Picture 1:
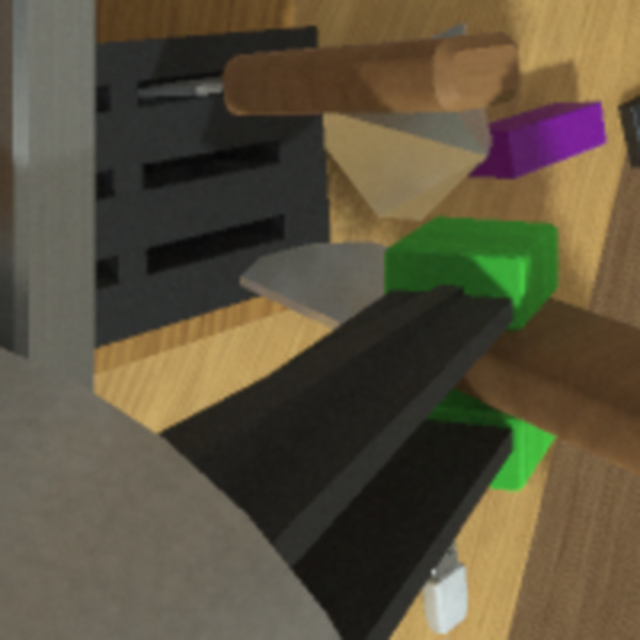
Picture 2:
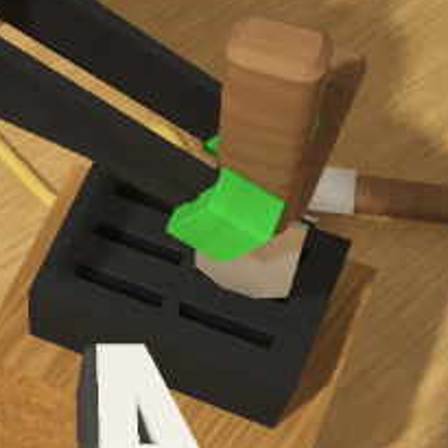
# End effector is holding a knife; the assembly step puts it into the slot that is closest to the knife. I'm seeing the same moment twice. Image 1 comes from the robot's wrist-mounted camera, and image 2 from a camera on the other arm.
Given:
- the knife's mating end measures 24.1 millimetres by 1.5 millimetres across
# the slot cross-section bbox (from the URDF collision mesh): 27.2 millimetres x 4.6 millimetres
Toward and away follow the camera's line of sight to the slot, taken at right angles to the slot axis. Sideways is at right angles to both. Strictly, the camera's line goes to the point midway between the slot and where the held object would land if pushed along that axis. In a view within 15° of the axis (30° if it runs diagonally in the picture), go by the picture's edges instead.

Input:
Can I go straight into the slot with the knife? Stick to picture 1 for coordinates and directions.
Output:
Not yet. Tilt the knife's rear end 8 degrees toward the top of the picture, pivoting on its tip. Then push it straight in.
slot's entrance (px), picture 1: (220, 242)
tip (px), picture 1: (285, 252)
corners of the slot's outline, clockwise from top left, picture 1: (146, 248), (284, 214), (286, 237), (148, 274)
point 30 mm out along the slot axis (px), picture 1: (313, 254)
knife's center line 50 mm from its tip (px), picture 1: (461, 324)
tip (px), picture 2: (239, 291)
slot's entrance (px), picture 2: (225, 324)
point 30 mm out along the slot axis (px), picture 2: (245, 271)
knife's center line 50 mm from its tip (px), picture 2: (255, 197)
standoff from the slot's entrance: 20.5 mm
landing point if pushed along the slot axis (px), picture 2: (226, 326)
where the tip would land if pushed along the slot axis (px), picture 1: (223, 244)
